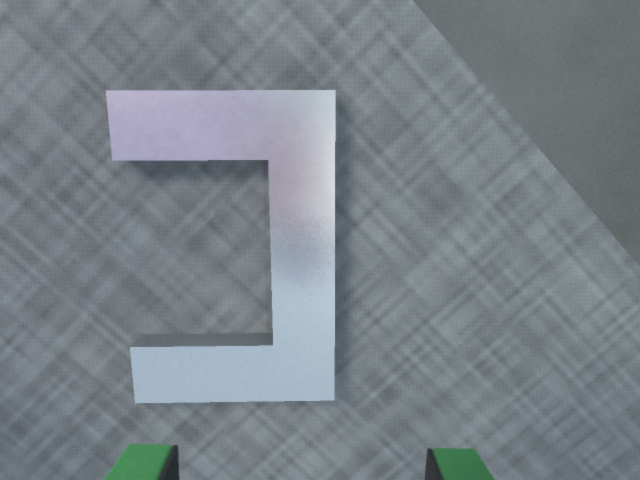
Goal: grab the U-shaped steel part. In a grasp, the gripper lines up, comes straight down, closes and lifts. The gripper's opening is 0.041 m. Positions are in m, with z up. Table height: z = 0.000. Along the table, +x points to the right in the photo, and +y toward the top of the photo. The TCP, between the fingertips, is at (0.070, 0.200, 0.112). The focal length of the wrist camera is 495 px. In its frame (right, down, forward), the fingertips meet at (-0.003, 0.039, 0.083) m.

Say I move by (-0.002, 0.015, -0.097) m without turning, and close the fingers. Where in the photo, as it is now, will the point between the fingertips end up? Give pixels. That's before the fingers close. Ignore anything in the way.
(301, 247)

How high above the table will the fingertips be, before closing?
0.014 m

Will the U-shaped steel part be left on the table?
Yes

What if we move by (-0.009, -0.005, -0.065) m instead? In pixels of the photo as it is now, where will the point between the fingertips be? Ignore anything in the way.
(277, 341)

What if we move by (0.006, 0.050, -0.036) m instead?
(331, 159)

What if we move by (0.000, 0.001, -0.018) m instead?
(304, 408)

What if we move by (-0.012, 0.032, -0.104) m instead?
(271, 199)
